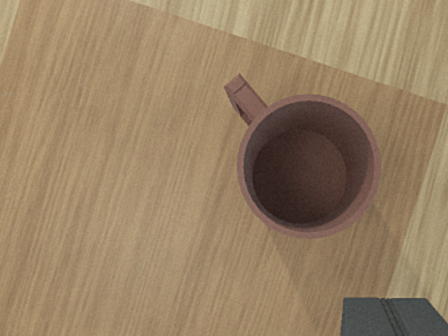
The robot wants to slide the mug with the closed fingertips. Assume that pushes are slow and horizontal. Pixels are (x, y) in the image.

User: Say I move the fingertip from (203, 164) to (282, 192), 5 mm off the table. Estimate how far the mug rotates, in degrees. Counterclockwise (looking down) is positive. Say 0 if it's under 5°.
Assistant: 52
